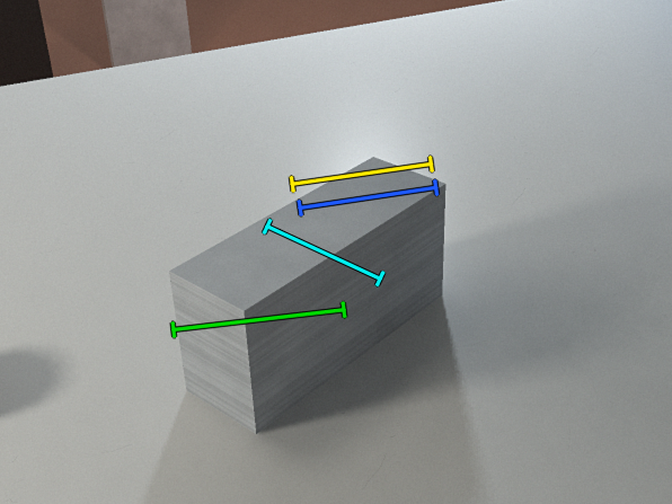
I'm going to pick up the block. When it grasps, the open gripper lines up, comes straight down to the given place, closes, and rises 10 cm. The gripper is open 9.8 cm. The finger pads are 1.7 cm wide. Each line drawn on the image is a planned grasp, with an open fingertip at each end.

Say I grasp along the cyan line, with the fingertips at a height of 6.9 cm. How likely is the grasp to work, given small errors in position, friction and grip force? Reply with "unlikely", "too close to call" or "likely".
likely
